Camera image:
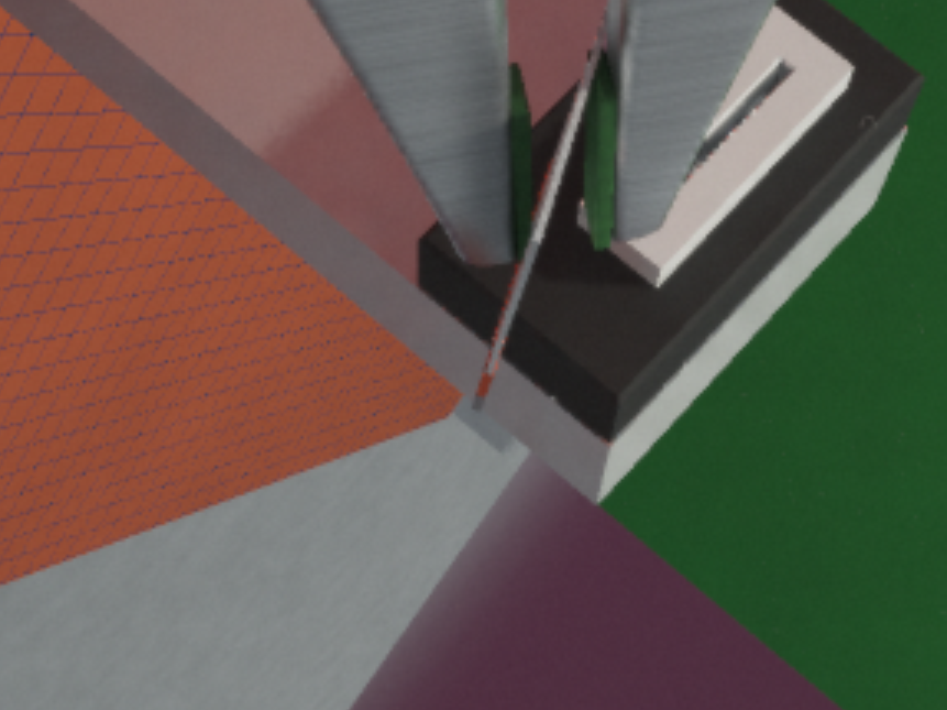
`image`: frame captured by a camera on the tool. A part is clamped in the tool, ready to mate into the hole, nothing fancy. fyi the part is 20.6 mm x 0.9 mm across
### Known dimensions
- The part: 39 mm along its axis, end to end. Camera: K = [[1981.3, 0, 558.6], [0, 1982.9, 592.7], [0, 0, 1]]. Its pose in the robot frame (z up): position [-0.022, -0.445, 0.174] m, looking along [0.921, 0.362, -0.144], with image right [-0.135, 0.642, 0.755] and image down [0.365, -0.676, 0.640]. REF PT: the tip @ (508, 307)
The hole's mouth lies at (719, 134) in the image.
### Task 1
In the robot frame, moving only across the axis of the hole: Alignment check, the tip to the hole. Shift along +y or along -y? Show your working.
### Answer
Move right ≈ 16.5 mm, along [-0.06, 0.51, 0.86]
Move farther from the camera ≈ 26.1 mm, along [-0.10, 0.85, -0.51]
y: 16.5 × 0.51 + 26.1 × 0.85 = 30.6 mm
Answer: +y
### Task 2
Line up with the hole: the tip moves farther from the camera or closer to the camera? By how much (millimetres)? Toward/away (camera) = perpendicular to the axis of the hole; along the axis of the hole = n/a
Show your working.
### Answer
Tip at (508, 307), hole at (719, 134)
Gap along the axis ≈ 8.0 mm
Pushed straight in, it lands at (505, 343)
Its miss has a component of 245.2 px closer to the camera
Scale that way ≈ 9.39 px/mm
Offset = 245.2 / 9.39 = 26.1 mm
Answer: farther, 26.1 mm
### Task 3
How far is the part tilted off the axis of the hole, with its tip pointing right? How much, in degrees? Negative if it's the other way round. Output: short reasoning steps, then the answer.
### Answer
Tip at (508, 307)
30 mm back along its center line: (557, 167)
If it were straight, that would be at (522, 140)
The difference has a component of 40.4 px right
At about 13.17 px/mm, that's 40.4 / 13.17 = 3.1 mm
Its rear end leans asin(3.1 / 30) = 6° that way, so its tip points left
Answer: -6
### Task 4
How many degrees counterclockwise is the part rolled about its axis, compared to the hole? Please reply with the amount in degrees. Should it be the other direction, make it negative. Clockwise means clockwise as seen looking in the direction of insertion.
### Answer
25
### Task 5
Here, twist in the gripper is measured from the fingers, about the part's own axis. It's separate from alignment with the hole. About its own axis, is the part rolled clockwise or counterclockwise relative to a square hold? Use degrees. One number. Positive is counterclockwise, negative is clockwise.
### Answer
-28
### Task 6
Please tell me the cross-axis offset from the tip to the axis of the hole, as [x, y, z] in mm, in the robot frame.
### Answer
[-3.6, 30.7, 0.8]
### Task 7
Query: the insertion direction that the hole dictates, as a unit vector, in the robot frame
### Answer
[0.99, 0.12, 0.00]
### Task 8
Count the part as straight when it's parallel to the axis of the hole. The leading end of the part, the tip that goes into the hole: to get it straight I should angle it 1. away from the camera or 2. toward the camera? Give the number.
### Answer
2
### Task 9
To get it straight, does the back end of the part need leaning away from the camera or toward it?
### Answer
Away from the camera
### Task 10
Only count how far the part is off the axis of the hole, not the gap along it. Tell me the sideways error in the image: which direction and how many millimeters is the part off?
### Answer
Left, 16.5 mm
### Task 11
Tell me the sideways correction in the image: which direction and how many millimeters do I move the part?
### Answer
Right, 16.5 mm
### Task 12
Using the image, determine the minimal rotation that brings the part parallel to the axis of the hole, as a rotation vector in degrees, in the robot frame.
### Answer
[1, -7, 0]
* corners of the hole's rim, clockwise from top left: (780, 59), (792, 68), (655, 210), (643, 201)
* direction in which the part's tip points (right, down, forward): [-0.15, 0.21, 0.97]
